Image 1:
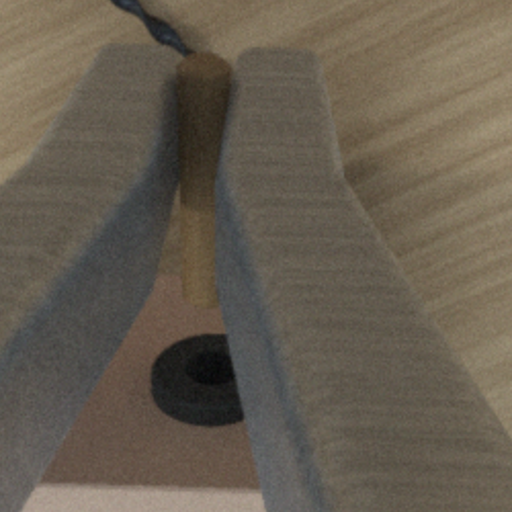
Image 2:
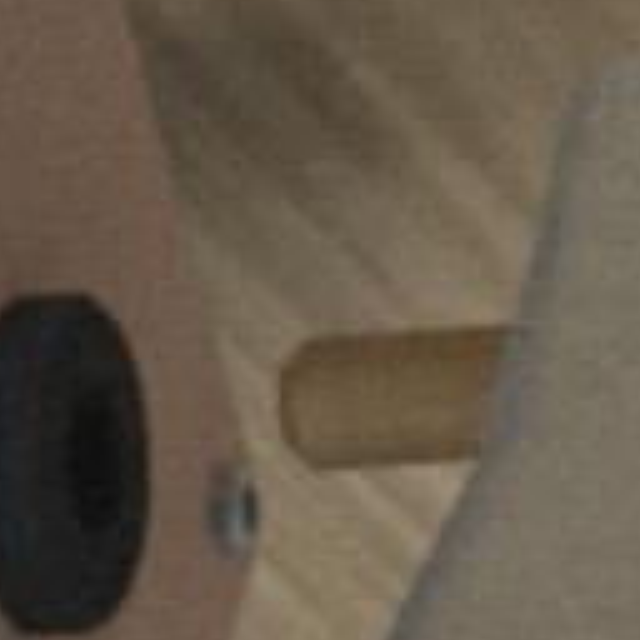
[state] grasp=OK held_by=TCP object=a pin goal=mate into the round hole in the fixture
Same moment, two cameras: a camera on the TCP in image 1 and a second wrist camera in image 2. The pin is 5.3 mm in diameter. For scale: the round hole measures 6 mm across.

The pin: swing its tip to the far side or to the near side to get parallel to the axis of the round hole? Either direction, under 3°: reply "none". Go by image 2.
none
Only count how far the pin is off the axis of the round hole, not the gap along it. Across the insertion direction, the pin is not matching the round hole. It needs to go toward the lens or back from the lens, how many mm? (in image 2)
Toward the lens, 1.0 mm.
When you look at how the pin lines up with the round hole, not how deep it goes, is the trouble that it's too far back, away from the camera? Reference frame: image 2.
Yes
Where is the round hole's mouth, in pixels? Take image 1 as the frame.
(212, 367)
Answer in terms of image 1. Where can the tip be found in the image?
(207, 299)
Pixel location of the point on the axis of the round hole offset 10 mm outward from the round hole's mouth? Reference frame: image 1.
(212, 290)
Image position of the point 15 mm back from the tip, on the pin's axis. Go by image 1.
(205, 176)
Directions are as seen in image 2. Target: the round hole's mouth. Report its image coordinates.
(95, 460)
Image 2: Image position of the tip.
(290, 406)
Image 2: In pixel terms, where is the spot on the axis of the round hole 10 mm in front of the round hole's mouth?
(345, 443)
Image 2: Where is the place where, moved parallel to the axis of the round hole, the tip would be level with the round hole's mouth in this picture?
(103, 419)
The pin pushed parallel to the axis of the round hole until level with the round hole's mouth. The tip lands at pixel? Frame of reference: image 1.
(208, 357)
